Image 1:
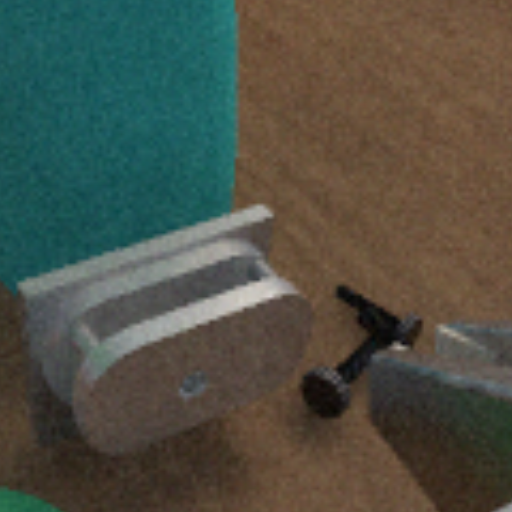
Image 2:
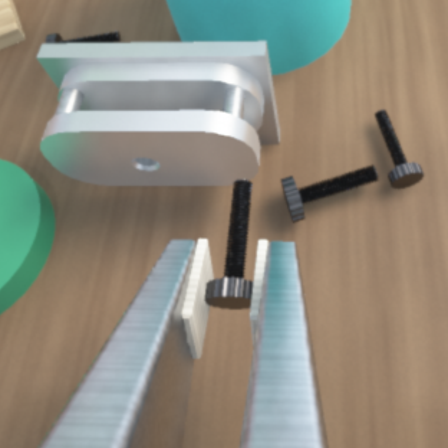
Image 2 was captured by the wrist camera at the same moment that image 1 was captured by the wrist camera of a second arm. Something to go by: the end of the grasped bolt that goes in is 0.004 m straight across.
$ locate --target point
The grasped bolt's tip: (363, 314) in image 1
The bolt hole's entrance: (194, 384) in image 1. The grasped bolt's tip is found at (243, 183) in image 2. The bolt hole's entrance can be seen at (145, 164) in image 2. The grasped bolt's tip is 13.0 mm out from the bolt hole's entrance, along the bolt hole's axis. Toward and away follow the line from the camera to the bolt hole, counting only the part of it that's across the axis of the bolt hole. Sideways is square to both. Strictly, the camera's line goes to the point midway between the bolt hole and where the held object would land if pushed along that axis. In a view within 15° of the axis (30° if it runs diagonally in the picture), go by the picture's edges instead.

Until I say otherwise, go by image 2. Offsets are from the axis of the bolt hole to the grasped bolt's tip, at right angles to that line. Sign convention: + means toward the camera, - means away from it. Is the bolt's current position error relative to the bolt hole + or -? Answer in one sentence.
The error is +.
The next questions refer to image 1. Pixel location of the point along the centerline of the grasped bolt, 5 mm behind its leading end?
(379, 330)
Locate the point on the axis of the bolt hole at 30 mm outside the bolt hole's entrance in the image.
(283, 493)
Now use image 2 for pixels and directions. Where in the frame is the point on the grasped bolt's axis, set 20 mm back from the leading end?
(232, 286)
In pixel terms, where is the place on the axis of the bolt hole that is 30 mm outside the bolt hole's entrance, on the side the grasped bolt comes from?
(116, 293)
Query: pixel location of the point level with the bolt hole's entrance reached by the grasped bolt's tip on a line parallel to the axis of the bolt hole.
(248, 127)
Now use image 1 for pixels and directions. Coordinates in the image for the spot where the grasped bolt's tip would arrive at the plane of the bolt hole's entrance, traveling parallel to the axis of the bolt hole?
(321, 274)
